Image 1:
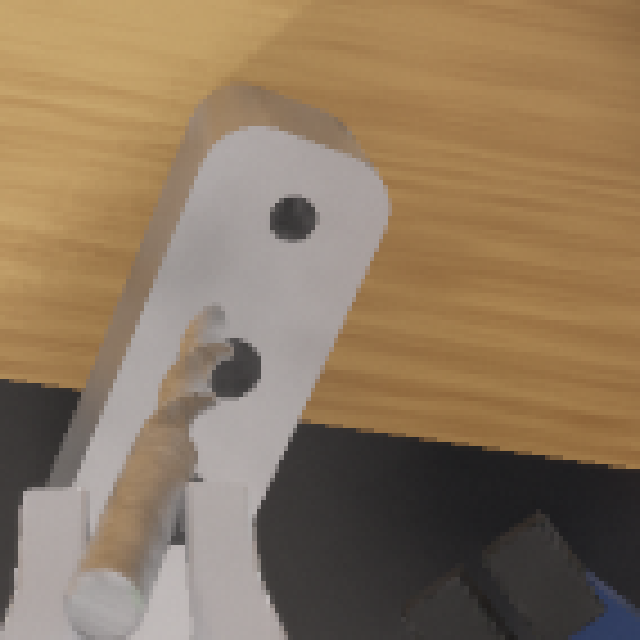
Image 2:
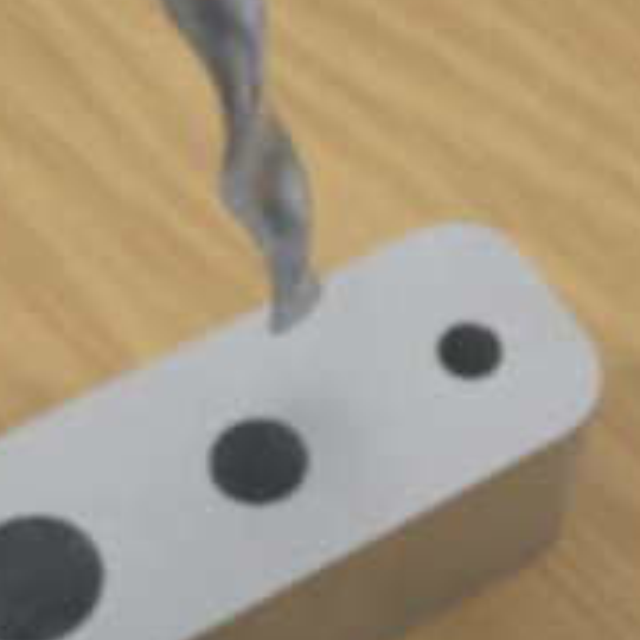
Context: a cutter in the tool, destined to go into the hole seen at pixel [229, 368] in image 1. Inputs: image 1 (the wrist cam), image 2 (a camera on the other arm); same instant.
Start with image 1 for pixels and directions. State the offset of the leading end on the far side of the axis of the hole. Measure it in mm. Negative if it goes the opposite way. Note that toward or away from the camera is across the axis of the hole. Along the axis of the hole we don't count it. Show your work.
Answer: Image 1: leading end at (215, 328), hole at (229, 368)
Image 2: leading end at (295, 307), hole at (258, 461)
Let g be the gap along the axis, d the offset away from image 1's camera, and s the offset to the right in image 1
s ≈ -0.9 mm
In image 1 it looks -6.1 mm out along the axis: 0.38 g + 0.93 d = -6.1
In image 2 it looks 14.2 mm out along the axis: 0.49 g - 0.7 d - 0.53 s = 14.2
Solving: g = 11.8 mm, d = -11.4 mm
Final answer: -11.4
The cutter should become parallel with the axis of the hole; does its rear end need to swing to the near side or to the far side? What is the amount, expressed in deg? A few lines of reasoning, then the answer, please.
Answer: Leading end at (215, 328)
50 mm back along its center line: (162, 461)
If it were straight, that would be at (243, 476)
The difference has a component of 27.1 px to the near side
At about 7.76 px/mm, that's 27.1 / 7.76 = 3.5 mm
Its rear end leans asin(3.5 / 50) = 4° that way, so its leading end points to the far side
Final answer: 4° to the far side
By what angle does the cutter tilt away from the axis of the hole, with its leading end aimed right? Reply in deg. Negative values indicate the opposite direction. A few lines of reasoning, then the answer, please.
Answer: Leading end at (215, 328)
50 mm back along its center line: (162, 461)
If it were straight, that would be at (243, 476)
The difference has a component of 77.1 px left
At about 8.59 px/mm, that's 77.1 / 8.59 = 9.0 mm
Its rear end leans asin(9.0 / 50) = 10° that way, so its leading end points right
Final answer: +10
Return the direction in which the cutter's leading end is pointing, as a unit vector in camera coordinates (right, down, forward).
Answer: [0.17, -0.34, 0.92]
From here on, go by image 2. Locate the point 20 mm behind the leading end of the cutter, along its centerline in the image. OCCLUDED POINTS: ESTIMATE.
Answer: (252, 145)
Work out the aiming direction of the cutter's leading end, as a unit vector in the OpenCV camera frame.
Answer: [0.09, 0.49, 0.86]
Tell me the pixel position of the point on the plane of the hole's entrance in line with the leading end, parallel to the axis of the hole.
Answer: (302, 372)
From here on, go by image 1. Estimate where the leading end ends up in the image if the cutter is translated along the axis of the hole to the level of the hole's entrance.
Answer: (210, 302)
